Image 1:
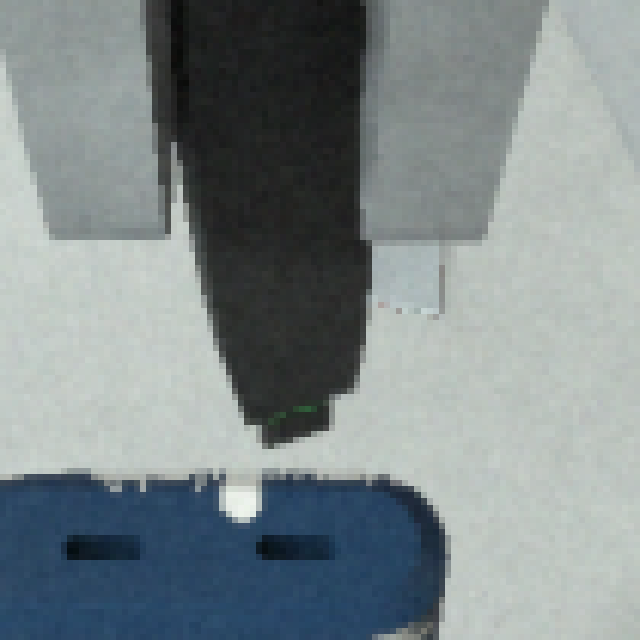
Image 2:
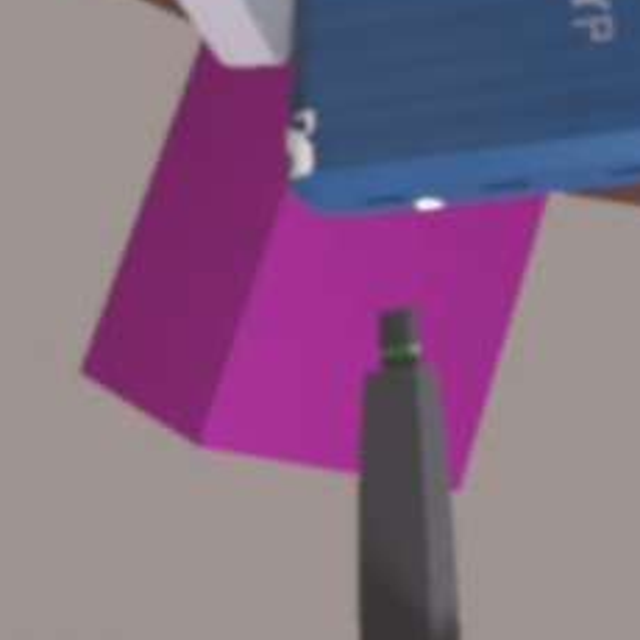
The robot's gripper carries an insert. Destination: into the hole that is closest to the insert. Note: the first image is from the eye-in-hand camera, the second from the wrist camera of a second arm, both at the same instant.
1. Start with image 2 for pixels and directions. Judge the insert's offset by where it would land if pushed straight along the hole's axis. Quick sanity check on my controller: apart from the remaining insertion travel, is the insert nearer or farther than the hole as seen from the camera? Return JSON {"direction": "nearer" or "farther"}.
{"direction": "farther"}
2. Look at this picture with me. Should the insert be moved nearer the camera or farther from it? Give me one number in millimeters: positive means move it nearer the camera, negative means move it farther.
+3.4 mm
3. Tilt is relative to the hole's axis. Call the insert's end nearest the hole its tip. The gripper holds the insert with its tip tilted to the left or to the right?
The tip is tilted to the left.
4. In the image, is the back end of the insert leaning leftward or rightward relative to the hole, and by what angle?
Rightward, 2.4°
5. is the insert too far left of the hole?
no
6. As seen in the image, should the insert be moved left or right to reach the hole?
Left
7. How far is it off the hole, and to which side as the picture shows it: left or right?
1.6 mm to the right
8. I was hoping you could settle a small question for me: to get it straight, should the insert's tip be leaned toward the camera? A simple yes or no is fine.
No
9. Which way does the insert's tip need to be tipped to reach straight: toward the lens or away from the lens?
Away from the lens, by 1.8°.
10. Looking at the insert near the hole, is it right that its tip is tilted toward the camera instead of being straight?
Yes
